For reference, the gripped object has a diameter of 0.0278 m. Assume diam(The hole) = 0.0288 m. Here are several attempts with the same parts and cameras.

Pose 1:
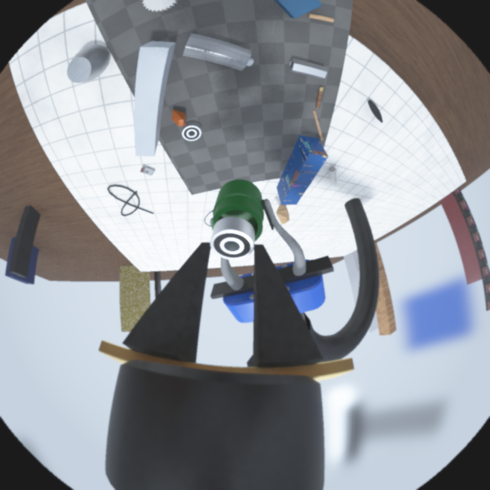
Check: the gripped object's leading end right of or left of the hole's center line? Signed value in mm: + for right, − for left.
-1.9

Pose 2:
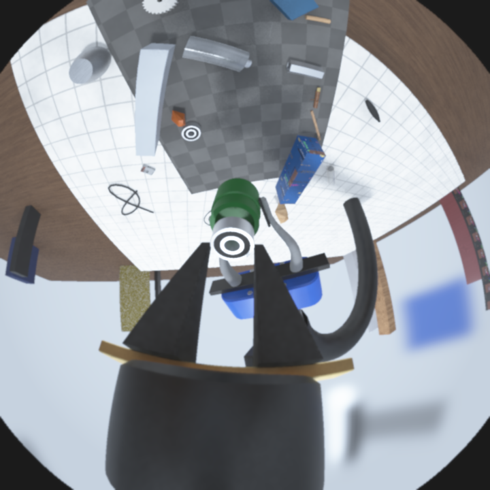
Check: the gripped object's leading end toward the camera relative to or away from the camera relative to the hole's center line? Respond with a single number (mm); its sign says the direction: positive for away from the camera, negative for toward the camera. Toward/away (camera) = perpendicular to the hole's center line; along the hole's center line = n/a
0.0
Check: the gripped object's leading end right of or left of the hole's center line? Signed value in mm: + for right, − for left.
0.0

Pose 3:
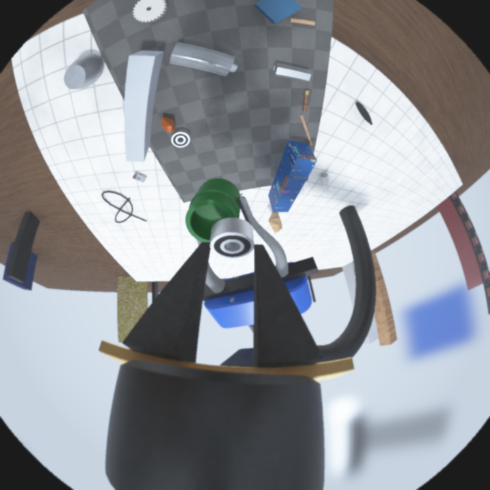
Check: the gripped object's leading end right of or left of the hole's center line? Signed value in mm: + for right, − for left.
+15.8

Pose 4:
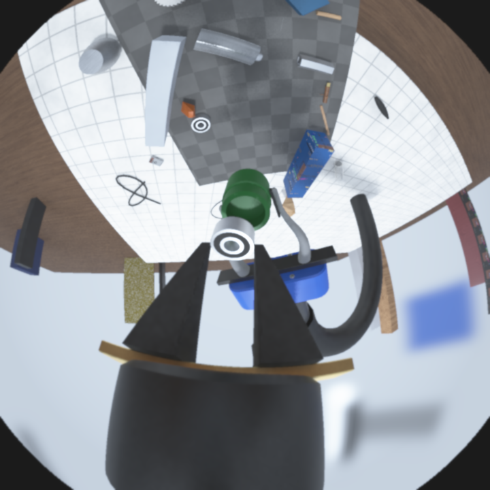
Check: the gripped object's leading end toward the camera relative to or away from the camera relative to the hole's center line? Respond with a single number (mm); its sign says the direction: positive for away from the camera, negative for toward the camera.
+5.2
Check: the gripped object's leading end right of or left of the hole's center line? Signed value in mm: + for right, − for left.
-5.9

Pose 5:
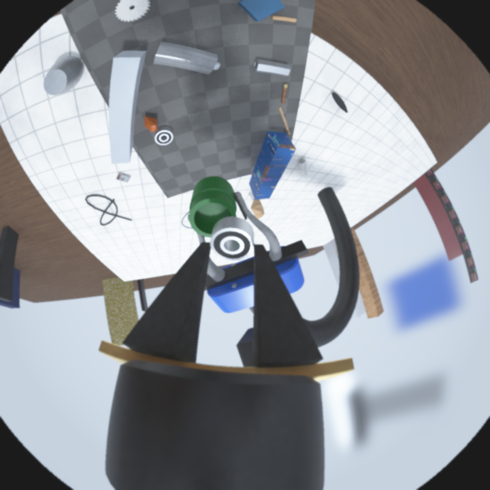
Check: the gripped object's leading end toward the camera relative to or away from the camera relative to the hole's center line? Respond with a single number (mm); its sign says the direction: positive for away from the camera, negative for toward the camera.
-0.8
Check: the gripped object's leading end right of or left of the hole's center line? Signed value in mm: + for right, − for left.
+14.1

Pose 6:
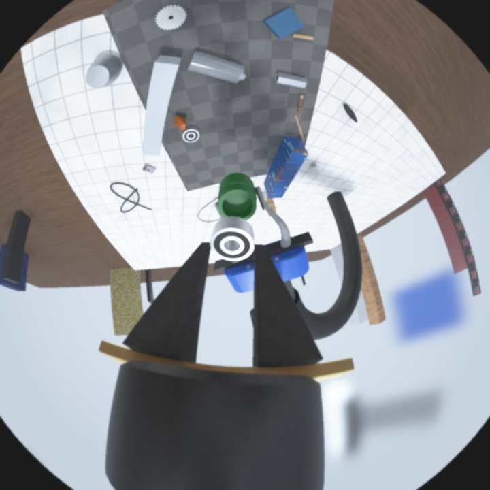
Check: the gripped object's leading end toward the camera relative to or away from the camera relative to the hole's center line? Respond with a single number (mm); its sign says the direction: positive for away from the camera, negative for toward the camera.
-10.5
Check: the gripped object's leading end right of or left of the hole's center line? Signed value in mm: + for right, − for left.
-3.6

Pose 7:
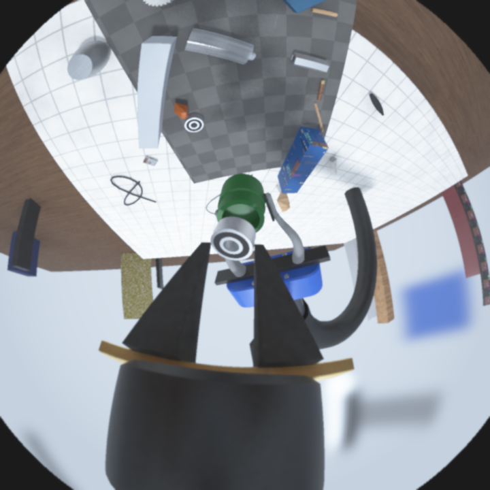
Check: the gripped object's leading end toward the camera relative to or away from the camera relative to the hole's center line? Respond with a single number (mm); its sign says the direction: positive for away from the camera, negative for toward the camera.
-2.9
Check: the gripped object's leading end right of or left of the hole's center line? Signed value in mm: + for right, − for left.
-2.8
